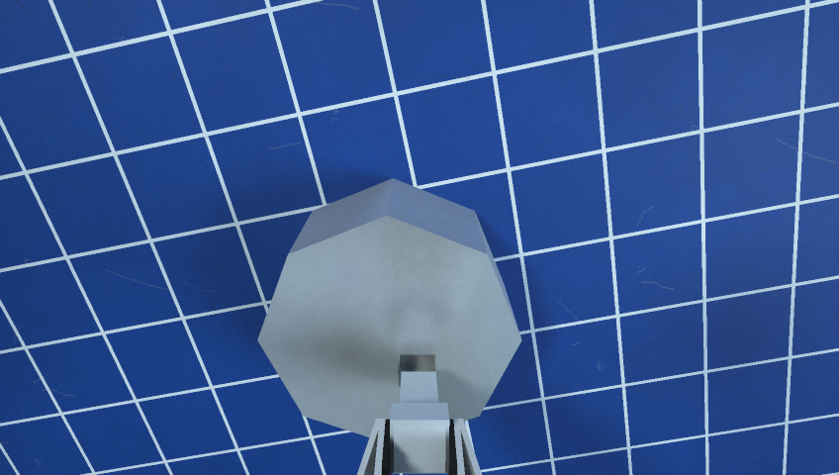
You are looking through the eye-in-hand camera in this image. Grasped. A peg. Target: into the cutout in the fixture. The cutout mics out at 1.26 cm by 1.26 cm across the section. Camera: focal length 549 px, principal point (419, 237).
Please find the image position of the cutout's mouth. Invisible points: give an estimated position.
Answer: (417, 370)
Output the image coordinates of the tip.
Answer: (418, 387)
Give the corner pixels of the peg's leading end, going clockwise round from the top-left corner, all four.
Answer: (401, 371), (436, 371), (435, 403), (401, 403)
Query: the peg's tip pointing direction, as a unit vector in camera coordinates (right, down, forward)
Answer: [-0.01, -0.20, 0.98]
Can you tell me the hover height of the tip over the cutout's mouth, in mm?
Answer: 9
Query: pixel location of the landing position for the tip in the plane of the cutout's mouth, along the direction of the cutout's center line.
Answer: (418, 370)
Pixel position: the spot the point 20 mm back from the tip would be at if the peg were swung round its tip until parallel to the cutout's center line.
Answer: (418, 431)
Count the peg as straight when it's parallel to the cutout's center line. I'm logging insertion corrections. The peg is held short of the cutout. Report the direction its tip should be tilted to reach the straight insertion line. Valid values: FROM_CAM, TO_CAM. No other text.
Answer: TO_CAM
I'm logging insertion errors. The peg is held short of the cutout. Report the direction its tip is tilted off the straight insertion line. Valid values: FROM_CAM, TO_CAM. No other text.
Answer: FROM_CAM
